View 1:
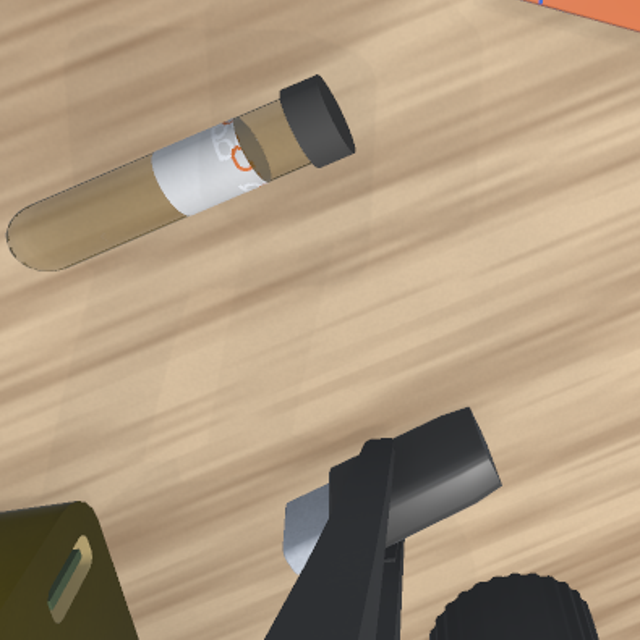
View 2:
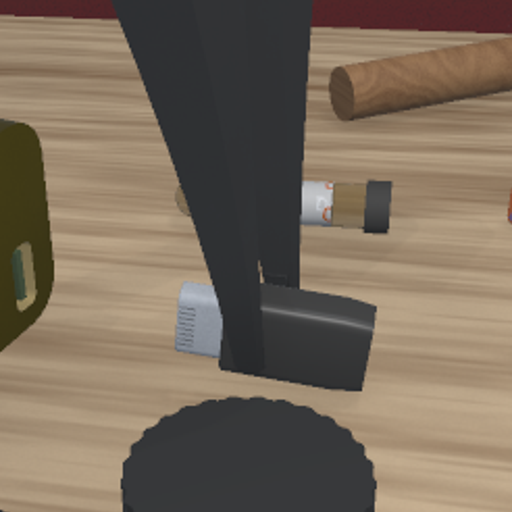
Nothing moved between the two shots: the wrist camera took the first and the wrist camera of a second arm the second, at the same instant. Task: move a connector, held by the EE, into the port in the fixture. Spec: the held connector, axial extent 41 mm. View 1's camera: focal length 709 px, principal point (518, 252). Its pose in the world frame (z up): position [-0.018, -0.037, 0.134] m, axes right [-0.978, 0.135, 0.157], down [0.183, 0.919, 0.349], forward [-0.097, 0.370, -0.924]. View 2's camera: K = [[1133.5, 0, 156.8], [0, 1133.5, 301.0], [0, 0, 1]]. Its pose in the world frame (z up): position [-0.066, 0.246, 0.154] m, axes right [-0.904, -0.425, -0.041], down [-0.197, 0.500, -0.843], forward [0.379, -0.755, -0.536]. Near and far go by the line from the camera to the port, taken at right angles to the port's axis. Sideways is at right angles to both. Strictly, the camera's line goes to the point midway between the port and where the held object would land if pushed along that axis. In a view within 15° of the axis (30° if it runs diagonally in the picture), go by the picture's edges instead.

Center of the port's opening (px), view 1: (71, 577)
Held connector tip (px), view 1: (291, 537)
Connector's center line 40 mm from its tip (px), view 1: (479, 447)
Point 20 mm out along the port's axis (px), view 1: (182, 560)
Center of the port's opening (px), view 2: (24, 276)
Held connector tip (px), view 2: (179, 316)
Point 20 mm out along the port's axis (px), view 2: (96, 296)
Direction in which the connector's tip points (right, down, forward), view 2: [-0.97, -0.17, 0.15]
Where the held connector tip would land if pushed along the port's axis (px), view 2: (27, 274)
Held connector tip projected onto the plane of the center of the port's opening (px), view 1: (69, 572)
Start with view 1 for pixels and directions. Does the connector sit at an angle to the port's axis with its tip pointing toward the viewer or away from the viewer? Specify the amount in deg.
Away, 7 degrees
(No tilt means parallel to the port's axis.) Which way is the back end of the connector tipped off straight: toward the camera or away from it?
The back end is tipped toward the camera.
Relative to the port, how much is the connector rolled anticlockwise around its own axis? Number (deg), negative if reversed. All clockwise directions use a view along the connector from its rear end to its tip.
0
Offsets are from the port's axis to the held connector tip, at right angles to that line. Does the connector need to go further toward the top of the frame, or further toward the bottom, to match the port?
Further toward the bottom
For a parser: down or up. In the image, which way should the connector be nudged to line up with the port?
down
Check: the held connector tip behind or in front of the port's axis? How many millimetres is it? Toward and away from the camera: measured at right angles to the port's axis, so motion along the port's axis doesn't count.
In front, 0.8 mm
